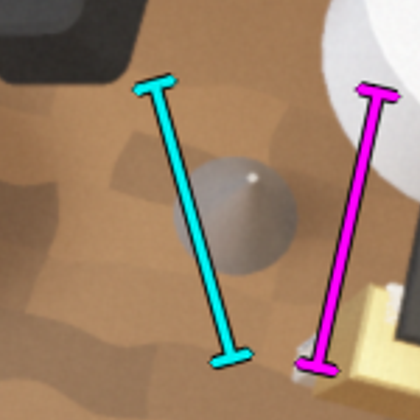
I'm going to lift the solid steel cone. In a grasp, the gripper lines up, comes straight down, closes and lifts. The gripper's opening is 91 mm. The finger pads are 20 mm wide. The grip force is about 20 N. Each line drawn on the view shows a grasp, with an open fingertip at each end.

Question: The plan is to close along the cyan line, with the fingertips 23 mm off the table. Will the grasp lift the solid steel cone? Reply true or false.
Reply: false
